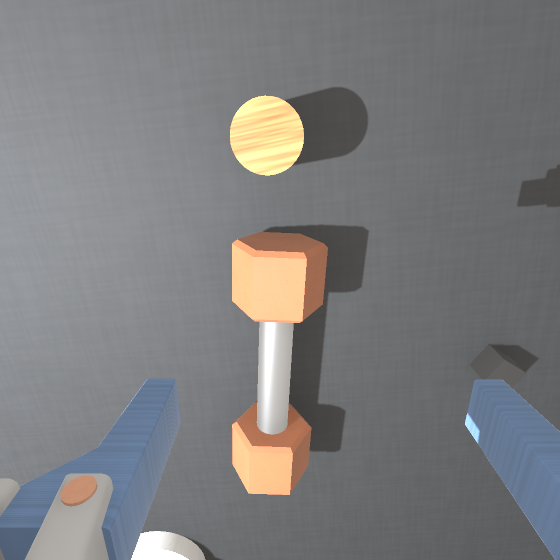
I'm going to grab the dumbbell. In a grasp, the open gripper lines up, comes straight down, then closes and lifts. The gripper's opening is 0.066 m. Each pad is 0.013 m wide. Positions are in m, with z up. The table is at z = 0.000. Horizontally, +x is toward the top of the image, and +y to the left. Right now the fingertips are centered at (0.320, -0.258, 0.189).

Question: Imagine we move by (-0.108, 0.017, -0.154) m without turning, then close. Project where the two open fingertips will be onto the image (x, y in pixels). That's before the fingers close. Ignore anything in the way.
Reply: (224, 384) and (315, 384)

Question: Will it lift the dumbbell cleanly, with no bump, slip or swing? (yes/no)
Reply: no
